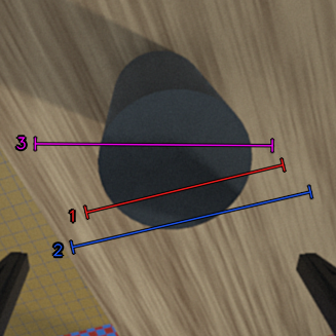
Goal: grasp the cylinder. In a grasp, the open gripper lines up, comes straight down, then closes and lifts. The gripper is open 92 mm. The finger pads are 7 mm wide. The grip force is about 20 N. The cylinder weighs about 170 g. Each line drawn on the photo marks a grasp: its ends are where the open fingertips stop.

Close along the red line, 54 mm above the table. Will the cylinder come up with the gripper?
No.
